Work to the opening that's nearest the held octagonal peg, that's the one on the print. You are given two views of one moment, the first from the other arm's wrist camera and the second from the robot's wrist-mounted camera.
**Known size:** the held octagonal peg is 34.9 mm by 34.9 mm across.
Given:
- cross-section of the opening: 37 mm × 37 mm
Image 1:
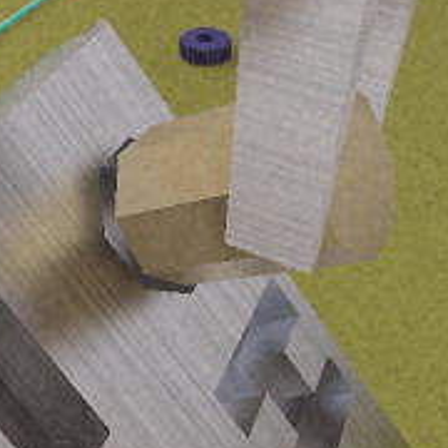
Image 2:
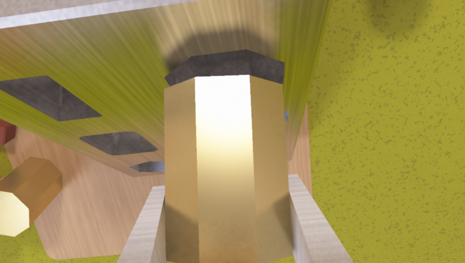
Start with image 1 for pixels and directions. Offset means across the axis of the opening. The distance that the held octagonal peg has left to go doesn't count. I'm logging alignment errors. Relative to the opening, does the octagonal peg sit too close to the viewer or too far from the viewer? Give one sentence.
It sits too close to the viewer.
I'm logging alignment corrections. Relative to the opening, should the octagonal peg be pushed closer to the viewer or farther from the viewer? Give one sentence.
It should be pushed farther from the viewer.
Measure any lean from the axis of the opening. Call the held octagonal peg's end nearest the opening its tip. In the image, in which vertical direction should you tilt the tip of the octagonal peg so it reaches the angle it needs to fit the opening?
Down
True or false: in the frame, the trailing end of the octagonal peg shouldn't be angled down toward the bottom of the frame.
True
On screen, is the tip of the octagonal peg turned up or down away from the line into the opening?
up
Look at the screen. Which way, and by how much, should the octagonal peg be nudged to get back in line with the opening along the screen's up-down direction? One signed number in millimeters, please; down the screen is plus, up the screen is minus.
+1.3 mm
